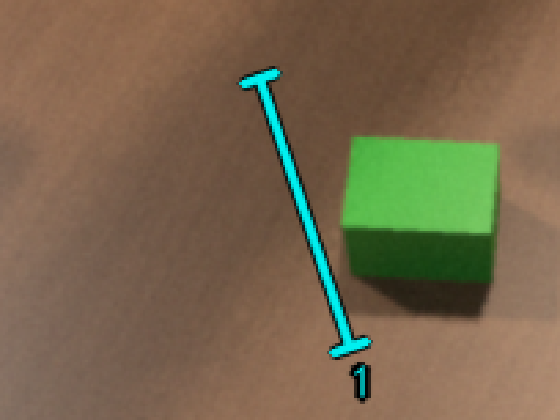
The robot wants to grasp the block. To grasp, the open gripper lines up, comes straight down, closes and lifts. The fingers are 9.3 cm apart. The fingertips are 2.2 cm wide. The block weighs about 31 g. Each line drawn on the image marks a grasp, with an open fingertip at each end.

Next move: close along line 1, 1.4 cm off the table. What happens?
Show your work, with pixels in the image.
Open fingertips: [259, 78] and [350, 347]
Way in: clear.
The fingers overlap it by 1.5 cm from their tips.
They meet a corner or a slope.
That's too steep for friction to hold.
Answer: It slips out as the fingers close.
